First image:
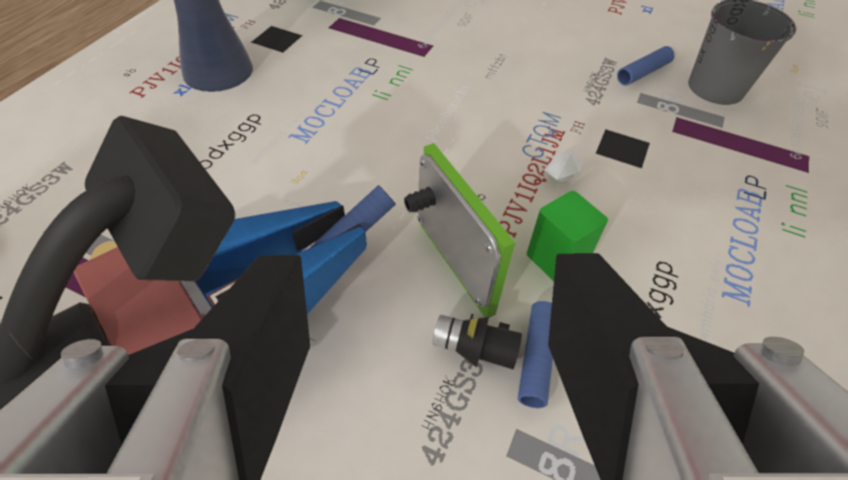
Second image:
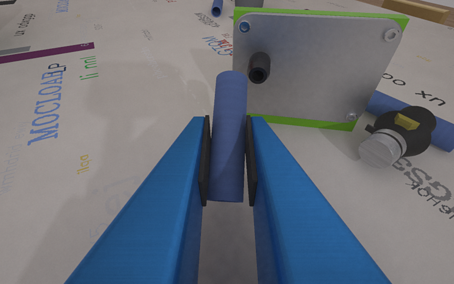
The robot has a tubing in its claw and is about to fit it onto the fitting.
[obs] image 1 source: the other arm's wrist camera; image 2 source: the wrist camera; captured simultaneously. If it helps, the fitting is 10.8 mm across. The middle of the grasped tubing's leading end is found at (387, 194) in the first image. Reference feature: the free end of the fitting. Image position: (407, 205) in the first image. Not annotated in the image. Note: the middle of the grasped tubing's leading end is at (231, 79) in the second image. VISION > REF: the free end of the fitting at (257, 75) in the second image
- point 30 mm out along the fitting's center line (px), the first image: (353, 225)
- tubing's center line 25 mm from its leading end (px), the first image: (352, 226)
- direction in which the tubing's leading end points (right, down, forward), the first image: [0.74, -0.67, -0.05]
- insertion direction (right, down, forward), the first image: [0.88, -0.36, 0.31]
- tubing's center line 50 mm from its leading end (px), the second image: (224, 196)
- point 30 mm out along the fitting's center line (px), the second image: (251, 116)
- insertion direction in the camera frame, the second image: [0.17, -0.68, 0.71]
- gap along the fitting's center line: 6.0 mm
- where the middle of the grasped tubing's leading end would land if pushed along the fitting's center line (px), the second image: (233, 72)
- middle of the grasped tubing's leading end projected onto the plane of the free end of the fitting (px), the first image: (397, 190)

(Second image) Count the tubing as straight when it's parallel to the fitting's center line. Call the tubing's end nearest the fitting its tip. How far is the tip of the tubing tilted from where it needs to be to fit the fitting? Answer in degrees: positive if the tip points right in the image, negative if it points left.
-9°

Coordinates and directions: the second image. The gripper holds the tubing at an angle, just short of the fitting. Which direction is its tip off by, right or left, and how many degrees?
Left, 9 degrees

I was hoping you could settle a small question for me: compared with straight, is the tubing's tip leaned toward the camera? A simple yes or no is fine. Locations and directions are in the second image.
Yes

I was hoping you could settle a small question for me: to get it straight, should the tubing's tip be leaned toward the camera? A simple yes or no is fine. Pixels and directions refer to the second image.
No

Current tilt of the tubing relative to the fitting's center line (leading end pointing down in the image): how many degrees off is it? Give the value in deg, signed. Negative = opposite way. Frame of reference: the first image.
-22

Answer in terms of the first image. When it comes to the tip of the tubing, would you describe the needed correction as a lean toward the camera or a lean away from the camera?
Away

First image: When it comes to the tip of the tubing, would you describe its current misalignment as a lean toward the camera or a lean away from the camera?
Toward
